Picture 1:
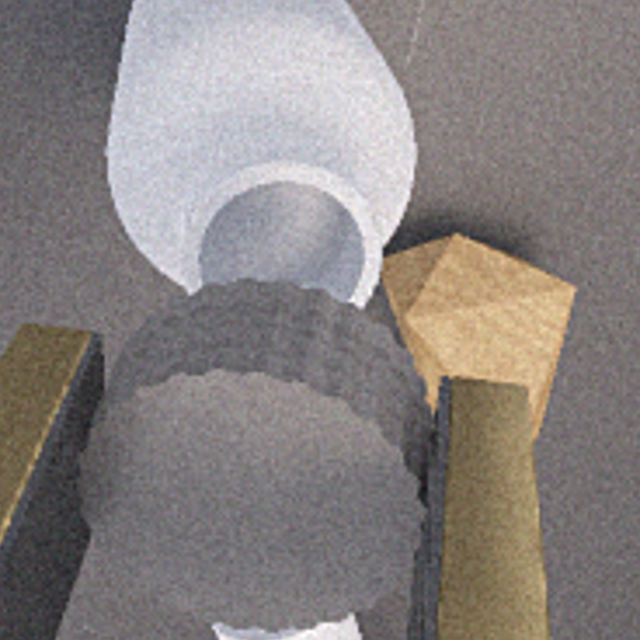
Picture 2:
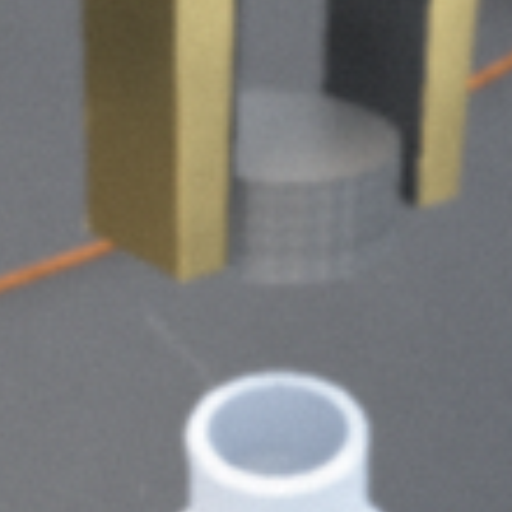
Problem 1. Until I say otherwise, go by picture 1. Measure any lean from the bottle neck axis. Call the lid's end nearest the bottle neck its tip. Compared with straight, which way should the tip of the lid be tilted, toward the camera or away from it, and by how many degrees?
Away from the camera, 7°
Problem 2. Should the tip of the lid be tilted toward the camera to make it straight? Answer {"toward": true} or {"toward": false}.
{"toward": false}
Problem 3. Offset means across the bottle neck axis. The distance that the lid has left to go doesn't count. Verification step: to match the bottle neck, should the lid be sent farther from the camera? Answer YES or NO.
NO
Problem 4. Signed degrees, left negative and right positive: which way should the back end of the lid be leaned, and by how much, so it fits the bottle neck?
+14°
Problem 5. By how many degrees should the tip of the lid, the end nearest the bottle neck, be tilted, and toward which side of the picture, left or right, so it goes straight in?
14° to the left
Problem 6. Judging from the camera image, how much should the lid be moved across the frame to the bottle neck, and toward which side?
3.8 mm toward the right
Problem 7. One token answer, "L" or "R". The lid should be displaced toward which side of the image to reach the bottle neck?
R
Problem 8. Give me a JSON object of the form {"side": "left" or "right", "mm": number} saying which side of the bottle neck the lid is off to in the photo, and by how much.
{"side": "left", "mm": 3.8}
